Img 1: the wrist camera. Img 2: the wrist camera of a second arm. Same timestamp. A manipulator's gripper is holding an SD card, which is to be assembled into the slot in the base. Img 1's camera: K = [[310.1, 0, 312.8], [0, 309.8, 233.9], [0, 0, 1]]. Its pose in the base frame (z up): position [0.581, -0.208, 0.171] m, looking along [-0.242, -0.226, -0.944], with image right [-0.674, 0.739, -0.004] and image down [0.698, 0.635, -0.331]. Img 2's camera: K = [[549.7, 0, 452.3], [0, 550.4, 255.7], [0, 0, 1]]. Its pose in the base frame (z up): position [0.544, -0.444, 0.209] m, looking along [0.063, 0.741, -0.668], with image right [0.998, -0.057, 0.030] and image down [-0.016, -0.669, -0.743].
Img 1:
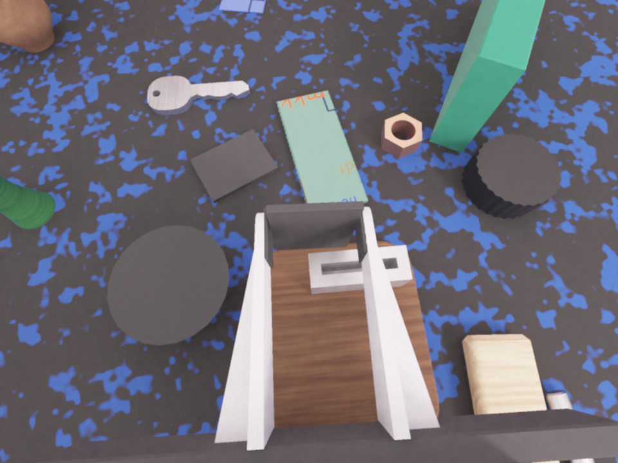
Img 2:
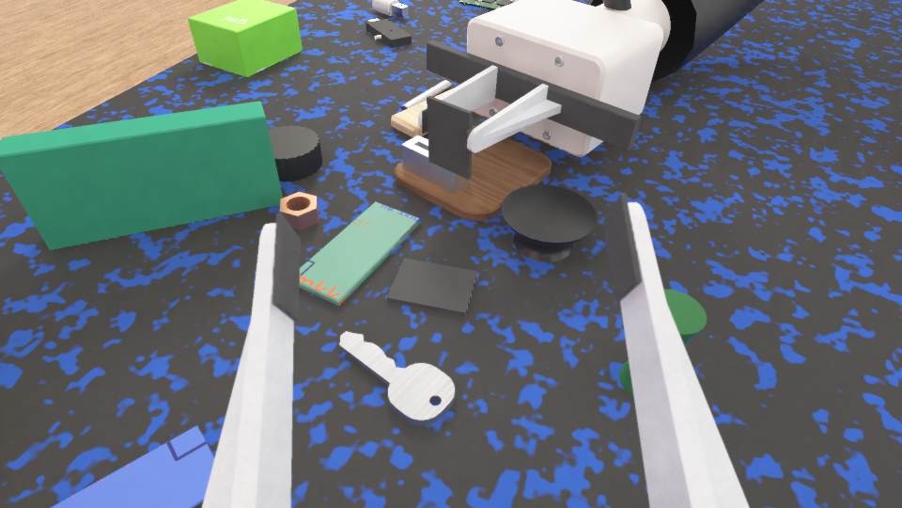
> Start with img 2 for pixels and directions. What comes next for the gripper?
Shift the SD card 7 mm to the left and 16 mm further from the camera. Then slide it straight in.
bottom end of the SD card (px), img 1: x=311, y=245
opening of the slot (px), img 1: x=359, y=266
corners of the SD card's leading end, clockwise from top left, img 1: x=276, y=244, x=346, y=241, x=346, y=247, x=276, y=250
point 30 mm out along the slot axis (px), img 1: x=376, y=237
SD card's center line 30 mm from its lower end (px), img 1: x=315, y=209
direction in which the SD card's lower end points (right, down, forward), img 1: [-0.03, 0.34, 0.94]
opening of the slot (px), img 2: x=435, y=151
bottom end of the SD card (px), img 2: x=449, y=169
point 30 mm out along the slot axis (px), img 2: x=436, y=93
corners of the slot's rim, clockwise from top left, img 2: x=413, y=144, x=418, y=141, x=459, y=159, x=454, y=163
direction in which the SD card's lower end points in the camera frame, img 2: [0.00, 0.76, 0.65]
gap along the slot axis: 1 mm
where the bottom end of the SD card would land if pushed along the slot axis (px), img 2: x=449, y=170
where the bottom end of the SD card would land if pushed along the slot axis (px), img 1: x=311, y=246
